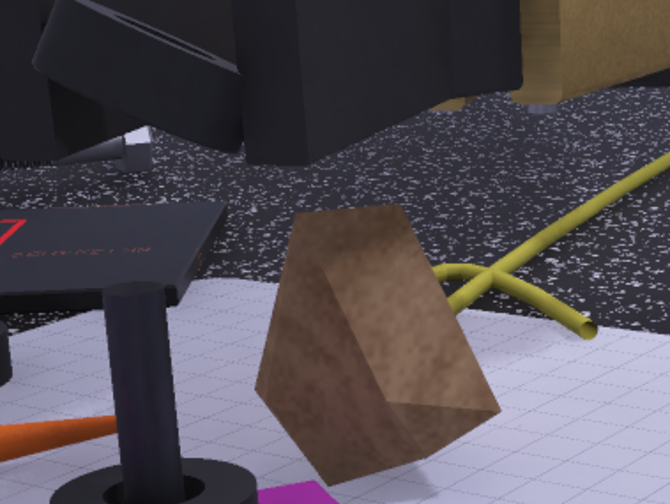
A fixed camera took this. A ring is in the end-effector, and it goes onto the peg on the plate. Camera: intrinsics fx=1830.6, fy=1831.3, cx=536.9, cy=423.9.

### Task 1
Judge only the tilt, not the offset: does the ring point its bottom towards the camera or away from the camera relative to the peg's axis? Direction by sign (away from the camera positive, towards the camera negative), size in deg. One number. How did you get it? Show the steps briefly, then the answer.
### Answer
If it were straight, the ring would be seen about 82° from end-on
It's seen about 85° from end-on
Its top leans 85 - 82 = 3° away from the camera, so its bottom points towards the camera
Answer: -3
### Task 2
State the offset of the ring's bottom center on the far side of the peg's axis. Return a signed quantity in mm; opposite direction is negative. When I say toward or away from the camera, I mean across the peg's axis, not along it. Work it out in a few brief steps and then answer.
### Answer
Bottom at [136, 109], peg at [132, 288]
Gap along the axis ≈ 22.4 mm
Pushed straight on, it lands at [154, 287]
Its miss has a component of 1.3 px towards the camera
Scale that way ≈ 1.79 px/mm
Offset = 1.3 / 1.79 = 0.7 mm
Answer: -0.7
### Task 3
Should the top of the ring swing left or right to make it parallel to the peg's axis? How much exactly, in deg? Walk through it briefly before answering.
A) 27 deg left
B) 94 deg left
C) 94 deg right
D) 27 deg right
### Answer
Bottom at [136, 109]
10 mm back along its center line: [167, 33]
If it were straight, that would be at [127, 26]
The difference has a component of 38.7 px right
At about 8.4 px/mm, that's 38.7 / 8.4 = 4.6 mm
Its top leans asin(4.6 / 10) = 27° that way, so its bottom points left
Answer: A
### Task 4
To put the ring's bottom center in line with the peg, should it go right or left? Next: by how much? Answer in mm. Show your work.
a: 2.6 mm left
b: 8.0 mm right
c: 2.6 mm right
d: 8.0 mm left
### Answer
Bottom at [136, 109], peg at [132, 288]
Gap along the axis ≈ 22.4 mm
Pushed straight on, it lands at [154, 287]
Its miss has a component of 21.3 px right
Scale that way ≈ 8.09 px/mm
Offset = 21.3 / 8.09 = 2.6 mm
Answer: a
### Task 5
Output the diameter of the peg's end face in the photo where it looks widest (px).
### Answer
62
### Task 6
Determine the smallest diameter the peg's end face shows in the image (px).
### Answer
14
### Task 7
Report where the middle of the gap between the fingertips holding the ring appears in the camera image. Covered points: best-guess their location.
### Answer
[140, 74]
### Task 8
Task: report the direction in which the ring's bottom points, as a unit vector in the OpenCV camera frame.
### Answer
[-0.41, 0.90, 0.15]
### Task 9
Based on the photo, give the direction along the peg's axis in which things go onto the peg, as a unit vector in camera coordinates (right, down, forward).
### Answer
[0.03, 0.95, 0.31]
